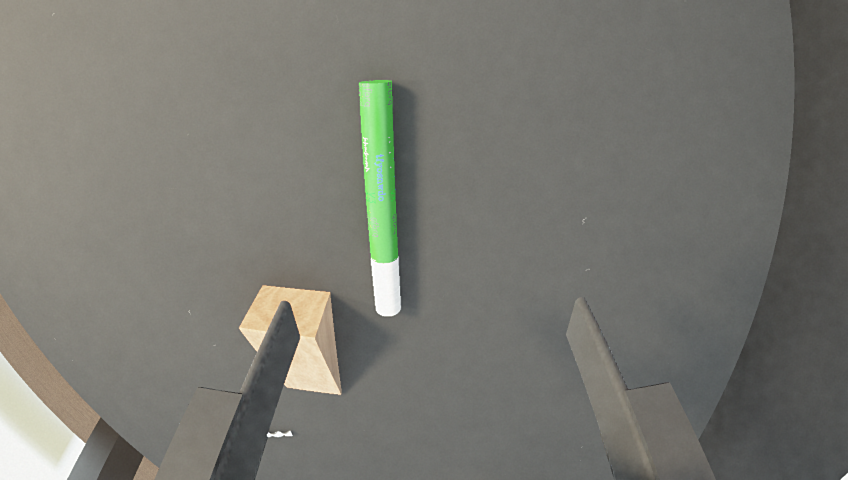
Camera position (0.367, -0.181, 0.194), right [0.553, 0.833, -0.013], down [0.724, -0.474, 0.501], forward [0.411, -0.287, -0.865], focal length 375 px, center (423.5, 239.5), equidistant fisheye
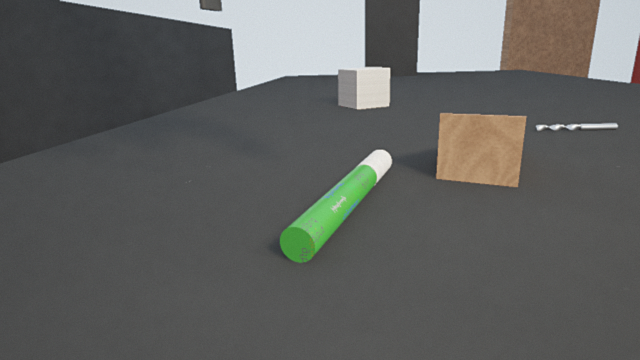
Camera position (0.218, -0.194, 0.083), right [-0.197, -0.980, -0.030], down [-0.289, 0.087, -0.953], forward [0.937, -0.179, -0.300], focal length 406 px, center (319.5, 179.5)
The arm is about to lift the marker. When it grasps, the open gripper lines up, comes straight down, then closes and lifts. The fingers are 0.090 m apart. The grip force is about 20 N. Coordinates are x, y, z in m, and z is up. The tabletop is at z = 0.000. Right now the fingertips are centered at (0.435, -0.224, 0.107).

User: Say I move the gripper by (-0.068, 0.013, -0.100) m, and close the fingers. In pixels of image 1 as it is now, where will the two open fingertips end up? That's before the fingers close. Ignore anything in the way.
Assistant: (291, 84) and (470, 75)

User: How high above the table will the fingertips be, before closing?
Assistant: 0.006 m

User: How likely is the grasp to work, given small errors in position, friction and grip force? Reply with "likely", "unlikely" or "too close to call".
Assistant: likely

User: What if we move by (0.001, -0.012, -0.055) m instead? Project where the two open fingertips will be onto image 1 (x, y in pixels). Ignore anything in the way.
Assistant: (314, 252) and (511, 250)

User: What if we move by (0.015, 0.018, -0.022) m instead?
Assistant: (373, 288) and (606, 282)

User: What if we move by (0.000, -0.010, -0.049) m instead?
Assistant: (311, 256) and (515, 253)
